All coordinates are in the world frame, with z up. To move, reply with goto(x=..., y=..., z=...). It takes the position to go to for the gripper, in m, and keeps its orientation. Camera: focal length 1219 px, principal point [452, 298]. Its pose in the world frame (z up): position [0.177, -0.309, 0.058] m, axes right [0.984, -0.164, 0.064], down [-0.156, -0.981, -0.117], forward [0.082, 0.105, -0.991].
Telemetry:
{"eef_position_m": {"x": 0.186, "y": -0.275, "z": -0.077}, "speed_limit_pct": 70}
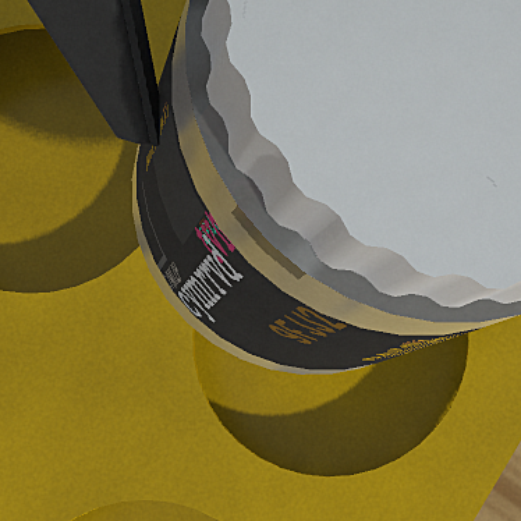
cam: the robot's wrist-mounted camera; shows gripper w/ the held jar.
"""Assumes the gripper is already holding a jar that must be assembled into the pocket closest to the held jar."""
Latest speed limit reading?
70%
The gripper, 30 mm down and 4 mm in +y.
goto(x=0.186, y=-0.271, z=-0.107)
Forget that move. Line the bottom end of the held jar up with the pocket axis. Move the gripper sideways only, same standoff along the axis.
goto(x=0.185, y=-0.290, z=-0.077)
